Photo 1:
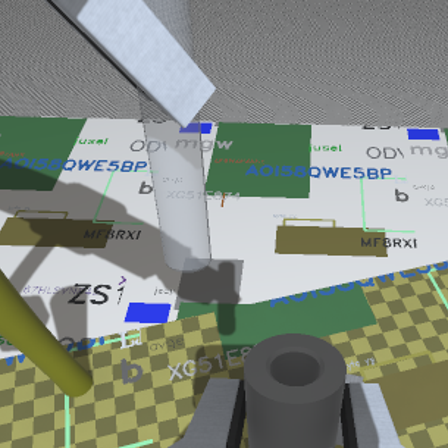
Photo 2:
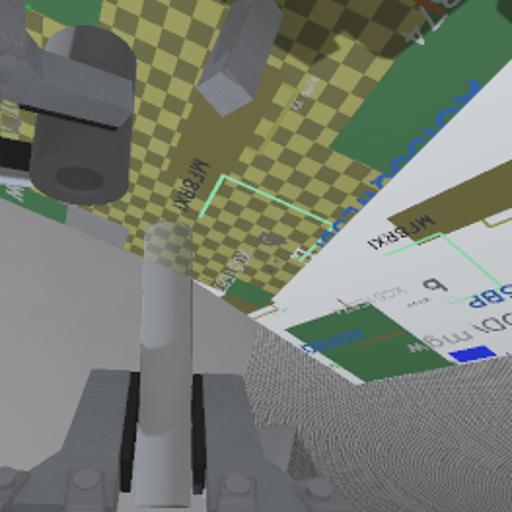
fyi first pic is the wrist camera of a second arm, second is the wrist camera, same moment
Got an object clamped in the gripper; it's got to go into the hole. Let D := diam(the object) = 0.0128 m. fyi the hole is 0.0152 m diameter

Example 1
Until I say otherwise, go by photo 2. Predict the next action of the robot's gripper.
Shift the object 0.026 m left and 0.023 m farther from the camera. Then slide it straight in.
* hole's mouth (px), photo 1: [295, 365]
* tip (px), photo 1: [188, 262]
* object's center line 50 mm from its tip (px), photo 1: [162, 46]
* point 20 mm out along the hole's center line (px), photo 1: [297, 310]
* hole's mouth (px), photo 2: [79, 182]
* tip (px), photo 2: [168, 229]
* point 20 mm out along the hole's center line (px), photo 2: [73, 240]
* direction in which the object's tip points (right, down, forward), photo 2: [0.01, -0.96, 0.28]
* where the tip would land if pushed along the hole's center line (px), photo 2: [172, 149]
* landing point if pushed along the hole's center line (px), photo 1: [199, 330]
